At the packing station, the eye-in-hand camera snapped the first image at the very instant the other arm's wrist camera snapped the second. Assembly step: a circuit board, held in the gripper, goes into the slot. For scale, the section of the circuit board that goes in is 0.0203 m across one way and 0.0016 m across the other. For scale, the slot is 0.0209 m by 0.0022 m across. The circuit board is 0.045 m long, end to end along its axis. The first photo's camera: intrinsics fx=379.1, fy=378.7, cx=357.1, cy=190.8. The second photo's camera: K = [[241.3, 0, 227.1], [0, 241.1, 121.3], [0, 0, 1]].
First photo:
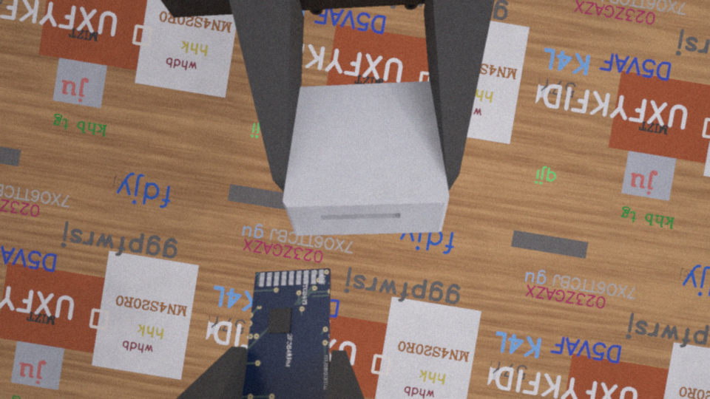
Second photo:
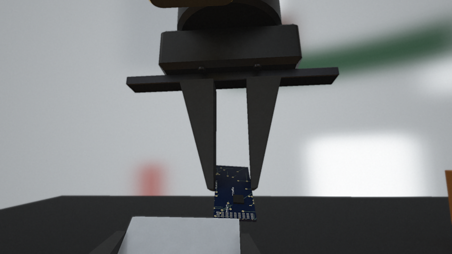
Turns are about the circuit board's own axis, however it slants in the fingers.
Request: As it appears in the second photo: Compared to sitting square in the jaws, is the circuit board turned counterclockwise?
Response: no
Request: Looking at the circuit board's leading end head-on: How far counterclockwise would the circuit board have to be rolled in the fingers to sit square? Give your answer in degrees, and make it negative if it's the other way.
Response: 7.5
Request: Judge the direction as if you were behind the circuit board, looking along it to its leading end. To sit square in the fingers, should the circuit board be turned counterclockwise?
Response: no
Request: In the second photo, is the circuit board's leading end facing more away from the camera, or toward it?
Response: toward
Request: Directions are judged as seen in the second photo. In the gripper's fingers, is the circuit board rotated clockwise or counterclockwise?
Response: clockwise
